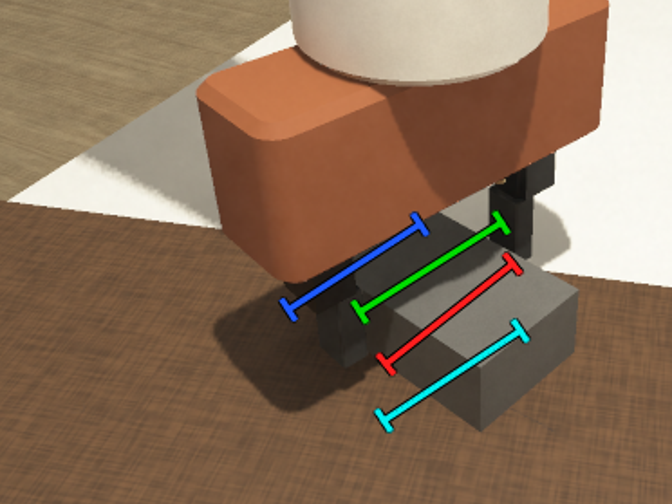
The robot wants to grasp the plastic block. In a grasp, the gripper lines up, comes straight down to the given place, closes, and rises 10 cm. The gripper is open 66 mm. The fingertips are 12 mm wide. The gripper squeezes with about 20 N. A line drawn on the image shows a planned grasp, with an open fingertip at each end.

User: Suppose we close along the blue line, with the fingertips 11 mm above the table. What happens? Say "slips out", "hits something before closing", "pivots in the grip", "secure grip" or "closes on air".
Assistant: secure grip
